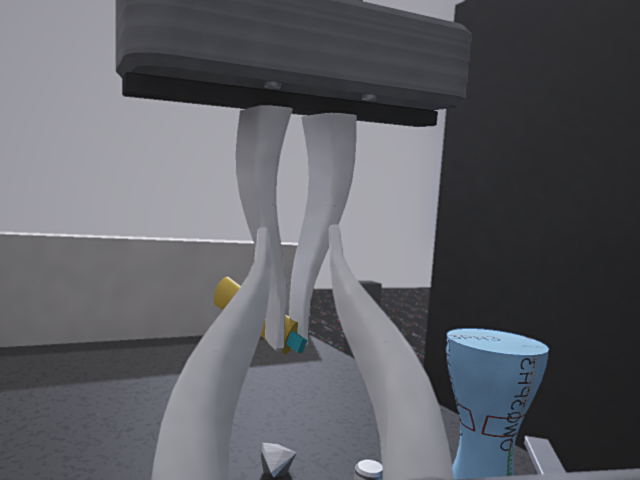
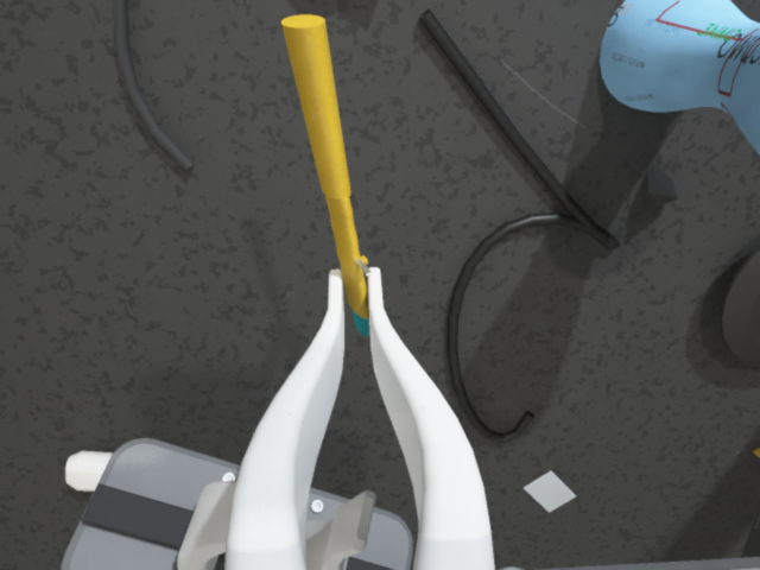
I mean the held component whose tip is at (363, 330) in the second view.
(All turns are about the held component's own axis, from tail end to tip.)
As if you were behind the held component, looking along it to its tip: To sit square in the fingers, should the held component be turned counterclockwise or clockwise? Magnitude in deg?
Clockwise, 22 degrees
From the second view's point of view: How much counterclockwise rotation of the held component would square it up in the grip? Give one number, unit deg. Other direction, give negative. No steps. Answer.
-22
